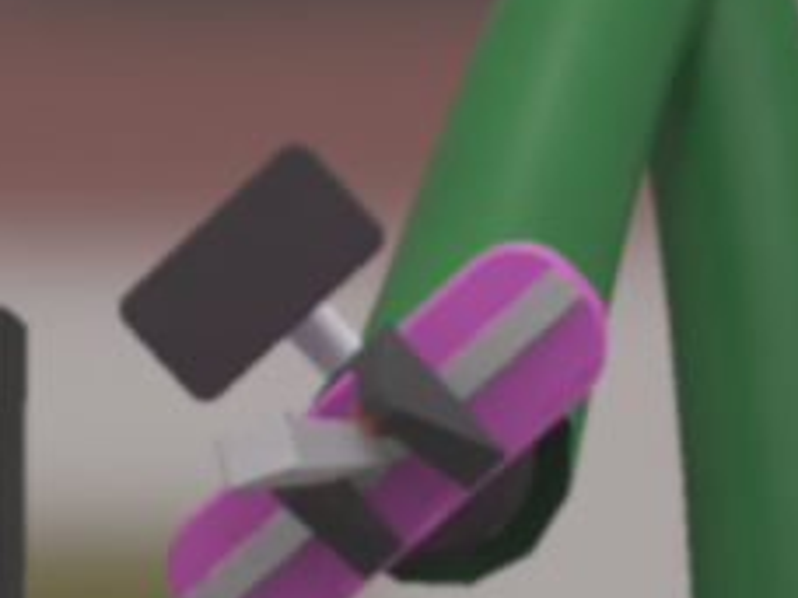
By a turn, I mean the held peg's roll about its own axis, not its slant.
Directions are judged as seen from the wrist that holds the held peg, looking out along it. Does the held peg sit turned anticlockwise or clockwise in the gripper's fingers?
anticlockwise

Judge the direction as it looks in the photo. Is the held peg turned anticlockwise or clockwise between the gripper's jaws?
clockwise

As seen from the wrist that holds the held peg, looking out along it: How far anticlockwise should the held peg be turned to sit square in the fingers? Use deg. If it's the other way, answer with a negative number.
-23

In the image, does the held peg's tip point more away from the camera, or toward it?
toward

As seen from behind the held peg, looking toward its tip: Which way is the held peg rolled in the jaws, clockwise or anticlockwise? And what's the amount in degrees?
anticlockwise, 23 degrees
